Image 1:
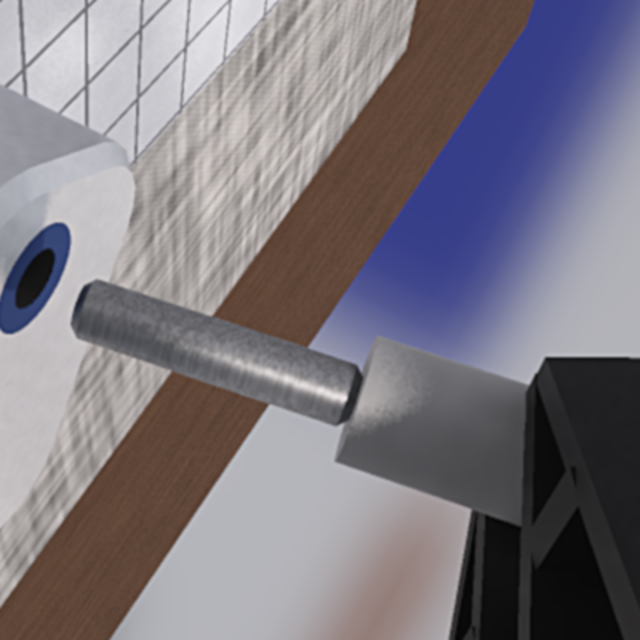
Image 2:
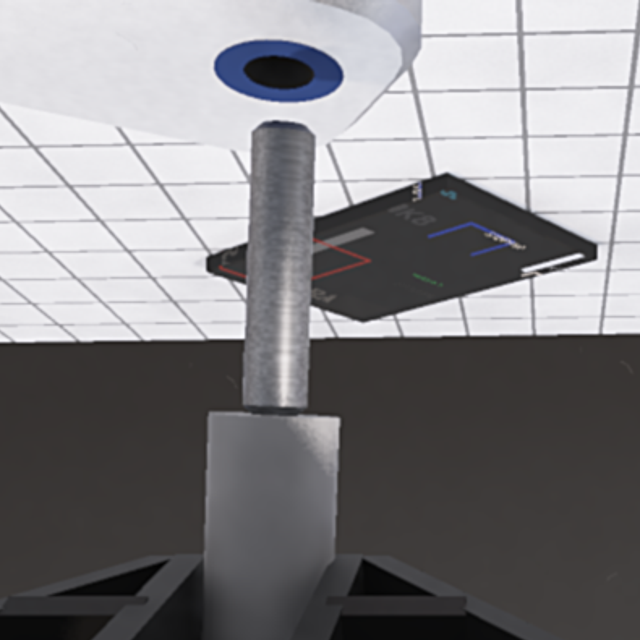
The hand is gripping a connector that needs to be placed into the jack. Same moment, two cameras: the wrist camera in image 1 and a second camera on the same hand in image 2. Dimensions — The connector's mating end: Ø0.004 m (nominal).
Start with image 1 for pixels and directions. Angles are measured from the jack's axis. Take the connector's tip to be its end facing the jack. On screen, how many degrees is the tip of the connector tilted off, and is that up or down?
10°, down

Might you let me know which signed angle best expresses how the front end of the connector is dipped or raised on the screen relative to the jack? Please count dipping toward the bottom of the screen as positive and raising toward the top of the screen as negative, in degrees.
+10°

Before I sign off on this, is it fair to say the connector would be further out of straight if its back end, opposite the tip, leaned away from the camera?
Yes

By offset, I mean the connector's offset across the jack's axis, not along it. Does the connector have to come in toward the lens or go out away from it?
out

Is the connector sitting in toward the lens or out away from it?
in
